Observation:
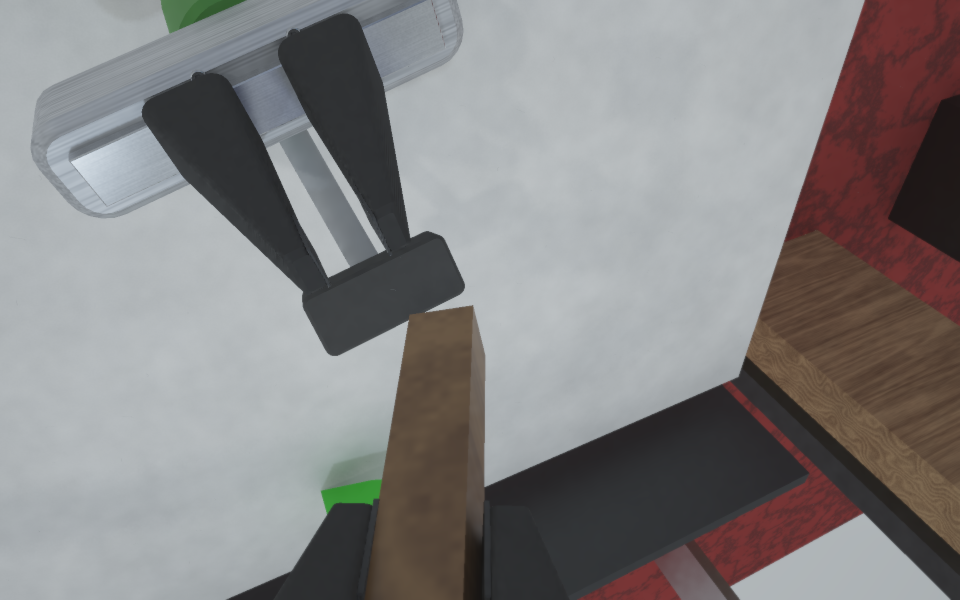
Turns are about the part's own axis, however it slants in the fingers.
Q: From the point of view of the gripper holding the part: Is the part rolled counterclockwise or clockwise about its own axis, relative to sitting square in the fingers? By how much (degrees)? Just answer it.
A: Counterclockwise, 12.6°
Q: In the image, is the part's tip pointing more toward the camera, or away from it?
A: Away
